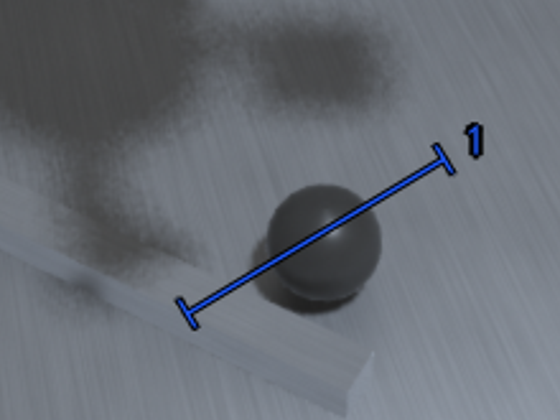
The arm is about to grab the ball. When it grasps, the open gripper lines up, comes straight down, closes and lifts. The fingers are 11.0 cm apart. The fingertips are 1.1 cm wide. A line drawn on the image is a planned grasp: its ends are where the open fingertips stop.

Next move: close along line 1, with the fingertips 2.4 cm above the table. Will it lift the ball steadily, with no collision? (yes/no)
yes
